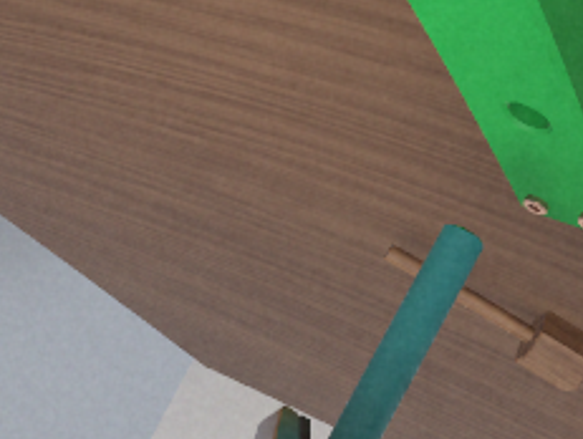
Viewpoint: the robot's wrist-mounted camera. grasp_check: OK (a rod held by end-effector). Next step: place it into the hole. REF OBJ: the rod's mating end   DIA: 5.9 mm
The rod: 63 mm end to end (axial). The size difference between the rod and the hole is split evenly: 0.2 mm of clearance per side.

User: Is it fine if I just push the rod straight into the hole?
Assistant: Yes. It's lined up and straight, so guide it straight in.

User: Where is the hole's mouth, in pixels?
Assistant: x=526, y=118

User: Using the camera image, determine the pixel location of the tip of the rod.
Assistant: x=464, y=234

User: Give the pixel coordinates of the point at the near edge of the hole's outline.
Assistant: x=531, y=109

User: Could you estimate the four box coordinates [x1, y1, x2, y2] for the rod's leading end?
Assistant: [444, 222, 484, 247]

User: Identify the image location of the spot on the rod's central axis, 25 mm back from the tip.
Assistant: x=375, y=398

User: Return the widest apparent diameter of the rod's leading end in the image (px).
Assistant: 45 px

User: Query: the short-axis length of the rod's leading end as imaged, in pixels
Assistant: 14 px

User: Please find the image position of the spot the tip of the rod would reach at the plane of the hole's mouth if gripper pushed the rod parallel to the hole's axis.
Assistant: x=526, y=118
